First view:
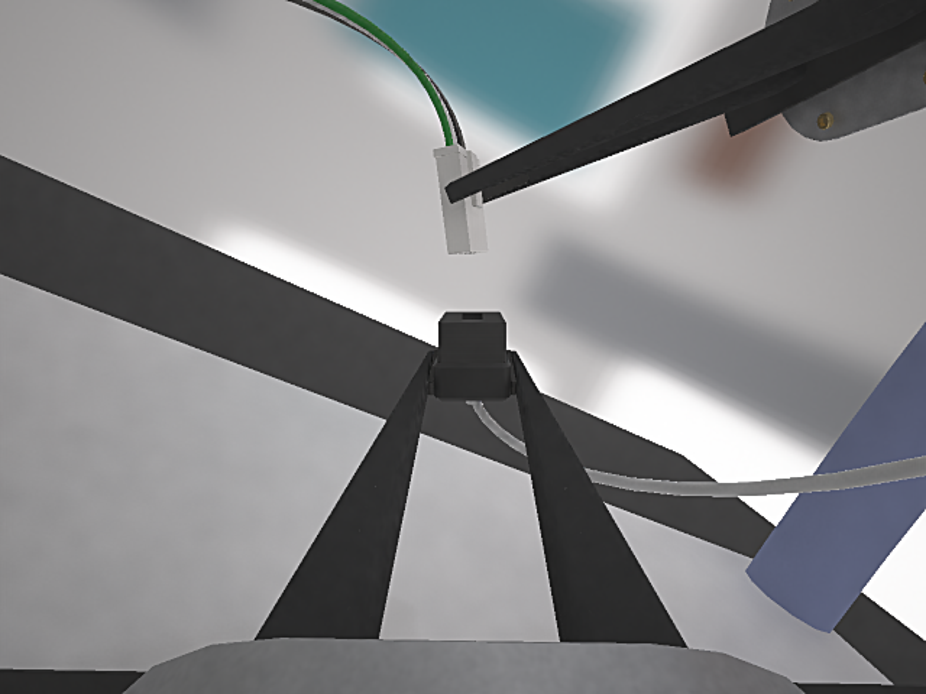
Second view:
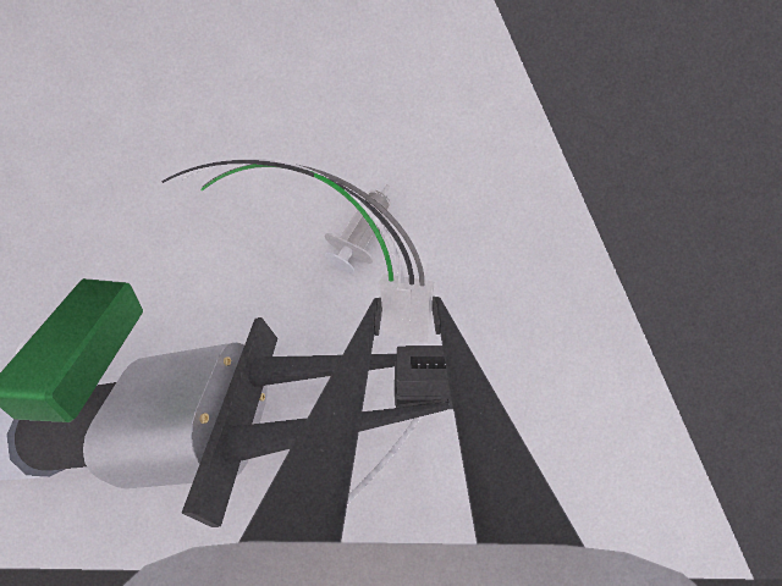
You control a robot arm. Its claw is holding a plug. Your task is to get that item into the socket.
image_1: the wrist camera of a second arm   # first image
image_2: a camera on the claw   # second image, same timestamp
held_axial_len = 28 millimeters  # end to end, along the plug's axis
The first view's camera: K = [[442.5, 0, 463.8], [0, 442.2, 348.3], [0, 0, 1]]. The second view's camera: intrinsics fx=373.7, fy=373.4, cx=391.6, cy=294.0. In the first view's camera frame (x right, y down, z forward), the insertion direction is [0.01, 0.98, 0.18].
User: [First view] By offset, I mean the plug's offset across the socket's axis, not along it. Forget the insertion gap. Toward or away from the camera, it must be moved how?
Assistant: Away from the camera
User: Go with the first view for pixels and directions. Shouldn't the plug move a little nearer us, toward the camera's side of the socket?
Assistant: No
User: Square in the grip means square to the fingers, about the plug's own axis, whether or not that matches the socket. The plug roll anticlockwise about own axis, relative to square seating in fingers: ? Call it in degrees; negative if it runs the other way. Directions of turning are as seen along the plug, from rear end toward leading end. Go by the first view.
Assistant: -16
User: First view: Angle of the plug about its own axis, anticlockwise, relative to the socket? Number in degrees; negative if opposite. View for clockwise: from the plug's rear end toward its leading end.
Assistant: -16
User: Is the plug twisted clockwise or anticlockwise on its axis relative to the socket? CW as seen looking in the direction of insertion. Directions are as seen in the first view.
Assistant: clockwise
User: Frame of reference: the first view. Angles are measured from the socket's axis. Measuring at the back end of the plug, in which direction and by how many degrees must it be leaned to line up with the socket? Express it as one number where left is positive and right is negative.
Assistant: -7°
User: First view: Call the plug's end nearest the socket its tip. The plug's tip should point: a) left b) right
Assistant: a
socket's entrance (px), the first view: (472,316)
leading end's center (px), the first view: (469,253)
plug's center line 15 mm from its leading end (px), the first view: (463,201)
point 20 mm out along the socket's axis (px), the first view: (472,254)
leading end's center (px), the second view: (407,334)
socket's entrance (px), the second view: (432,362)
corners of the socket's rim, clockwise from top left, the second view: (410,356), (452,356), (454,368), (410,368)
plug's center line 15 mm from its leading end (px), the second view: (406,307)
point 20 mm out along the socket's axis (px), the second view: (433,335)
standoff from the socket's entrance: 20 mm
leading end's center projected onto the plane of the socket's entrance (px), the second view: (407,361)
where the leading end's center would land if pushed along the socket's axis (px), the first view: (469,320)
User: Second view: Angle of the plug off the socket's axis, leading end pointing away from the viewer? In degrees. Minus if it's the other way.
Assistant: -7
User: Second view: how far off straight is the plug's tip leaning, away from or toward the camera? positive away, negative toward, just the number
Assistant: -7°
